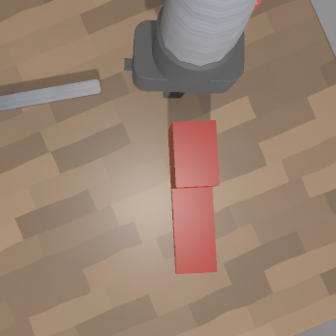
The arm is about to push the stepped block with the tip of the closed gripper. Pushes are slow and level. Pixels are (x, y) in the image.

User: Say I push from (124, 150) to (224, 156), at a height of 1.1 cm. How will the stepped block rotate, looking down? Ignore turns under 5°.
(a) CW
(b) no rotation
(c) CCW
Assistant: a
